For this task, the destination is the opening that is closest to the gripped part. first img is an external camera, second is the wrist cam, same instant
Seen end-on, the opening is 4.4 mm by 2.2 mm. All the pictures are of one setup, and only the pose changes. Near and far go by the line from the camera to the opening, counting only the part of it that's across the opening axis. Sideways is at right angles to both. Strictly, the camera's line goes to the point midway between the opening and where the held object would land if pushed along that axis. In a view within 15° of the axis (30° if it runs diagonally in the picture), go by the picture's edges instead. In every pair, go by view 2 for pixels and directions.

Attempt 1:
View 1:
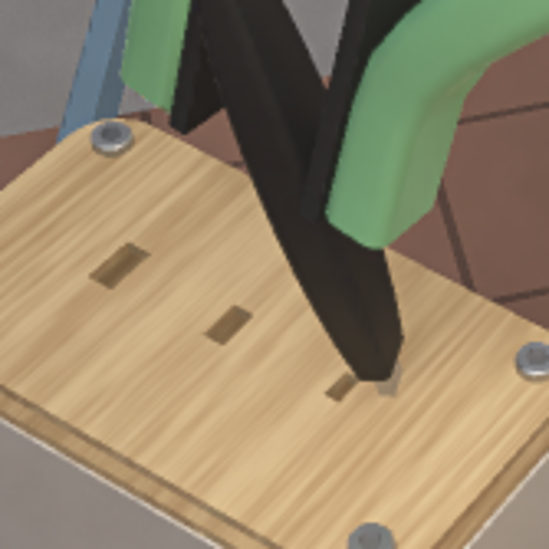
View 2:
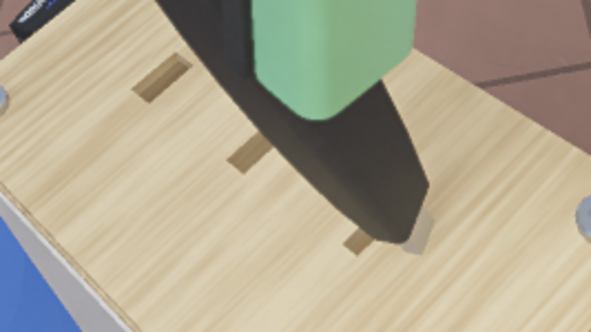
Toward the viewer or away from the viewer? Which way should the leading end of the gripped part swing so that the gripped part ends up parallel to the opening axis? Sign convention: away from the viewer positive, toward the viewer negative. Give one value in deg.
5

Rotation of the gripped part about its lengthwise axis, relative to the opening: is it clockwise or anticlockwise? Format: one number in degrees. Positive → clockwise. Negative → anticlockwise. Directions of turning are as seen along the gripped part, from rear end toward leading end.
-21
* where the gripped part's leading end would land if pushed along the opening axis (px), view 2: [421, 240]

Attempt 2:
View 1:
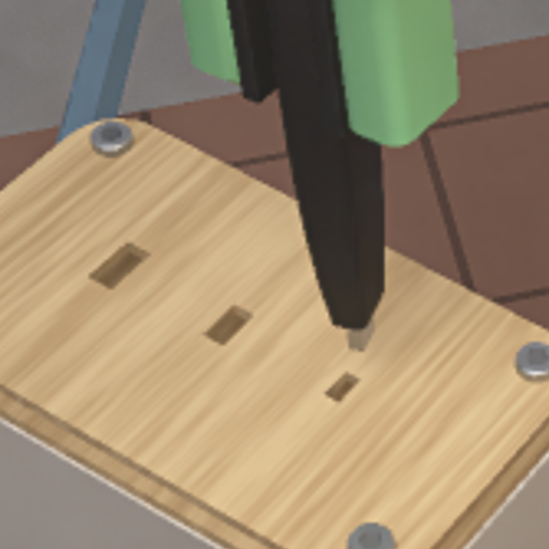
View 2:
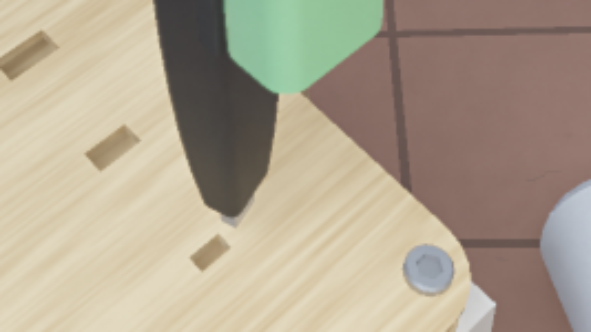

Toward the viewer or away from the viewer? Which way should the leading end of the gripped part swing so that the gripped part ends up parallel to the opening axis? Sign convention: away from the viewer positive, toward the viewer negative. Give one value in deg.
5

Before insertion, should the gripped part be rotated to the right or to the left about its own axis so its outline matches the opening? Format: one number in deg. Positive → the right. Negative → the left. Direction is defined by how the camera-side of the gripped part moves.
-18
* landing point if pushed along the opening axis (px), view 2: [237, 232]

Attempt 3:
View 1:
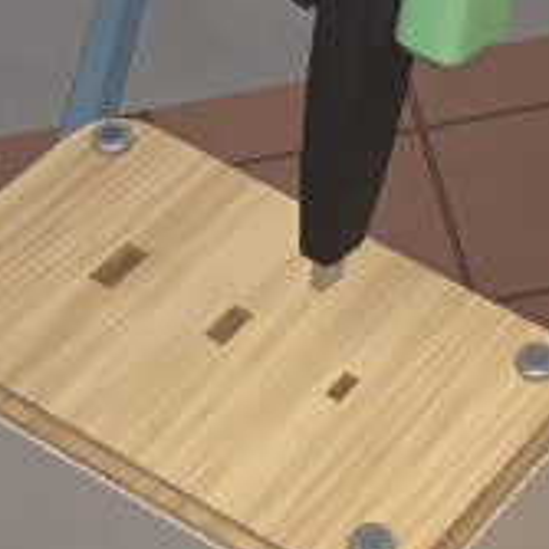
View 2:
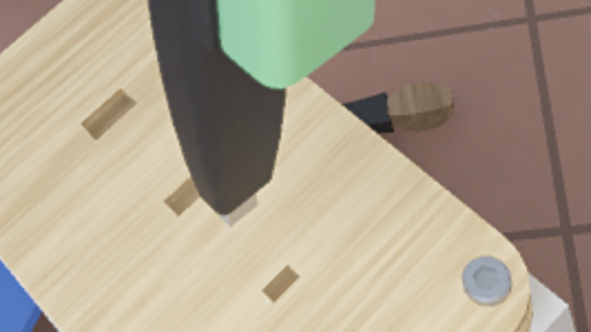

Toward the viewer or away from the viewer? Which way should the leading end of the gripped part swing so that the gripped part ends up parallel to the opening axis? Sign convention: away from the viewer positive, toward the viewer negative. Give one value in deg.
1

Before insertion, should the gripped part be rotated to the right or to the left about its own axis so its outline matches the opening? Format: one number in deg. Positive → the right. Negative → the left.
-1
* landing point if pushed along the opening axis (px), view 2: [271, 274]
